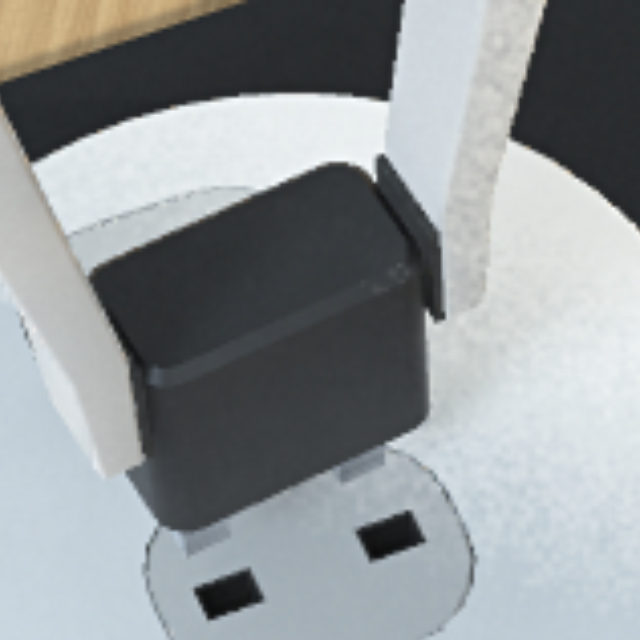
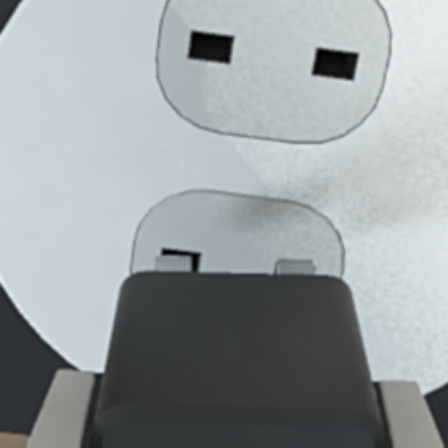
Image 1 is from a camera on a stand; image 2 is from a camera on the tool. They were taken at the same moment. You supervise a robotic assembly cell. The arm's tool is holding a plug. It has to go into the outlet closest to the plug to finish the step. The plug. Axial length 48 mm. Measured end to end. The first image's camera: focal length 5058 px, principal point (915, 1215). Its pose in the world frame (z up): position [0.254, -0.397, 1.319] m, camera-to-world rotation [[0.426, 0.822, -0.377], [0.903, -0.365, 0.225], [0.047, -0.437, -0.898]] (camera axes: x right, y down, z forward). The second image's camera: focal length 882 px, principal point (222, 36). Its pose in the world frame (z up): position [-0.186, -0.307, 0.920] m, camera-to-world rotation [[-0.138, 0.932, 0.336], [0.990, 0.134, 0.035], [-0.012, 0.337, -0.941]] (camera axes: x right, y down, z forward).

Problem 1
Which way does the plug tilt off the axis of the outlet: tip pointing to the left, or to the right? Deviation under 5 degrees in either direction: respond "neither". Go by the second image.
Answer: neither
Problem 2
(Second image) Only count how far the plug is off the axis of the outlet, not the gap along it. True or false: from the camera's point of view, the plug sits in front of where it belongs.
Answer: True
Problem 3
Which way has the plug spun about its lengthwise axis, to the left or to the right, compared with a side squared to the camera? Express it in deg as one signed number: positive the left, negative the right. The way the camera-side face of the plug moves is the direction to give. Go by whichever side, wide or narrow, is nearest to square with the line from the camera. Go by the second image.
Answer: -2
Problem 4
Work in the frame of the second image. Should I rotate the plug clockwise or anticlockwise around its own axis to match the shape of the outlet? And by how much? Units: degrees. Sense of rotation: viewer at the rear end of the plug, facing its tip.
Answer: 6 degrees clockwise
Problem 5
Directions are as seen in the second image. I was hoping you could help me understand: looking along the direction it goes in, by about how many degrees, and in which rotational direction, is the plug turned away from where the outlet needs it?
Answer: 6° counterclockwise
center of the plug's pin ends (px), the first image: (278, 501)
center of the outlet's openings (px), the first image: (310, 565)
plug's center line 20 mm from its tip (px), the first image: (268, 407)
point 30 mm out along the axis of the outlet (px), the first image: (295, 428)
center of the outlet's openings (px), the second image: (237, 269)
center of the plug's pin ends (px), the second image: (233, 265)
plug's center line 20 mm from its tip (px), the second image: (235, 336)
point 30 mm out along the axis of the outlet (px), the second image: (237, 379)
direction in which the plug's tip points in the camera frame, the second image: [0.00, -0.32, 0.95]
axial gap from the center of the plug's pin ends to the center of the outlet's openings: 7.4 mm
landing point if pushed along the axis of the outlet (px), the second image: (233, 242)
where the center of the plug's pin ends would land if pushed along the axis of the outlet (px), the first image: (282, 534)
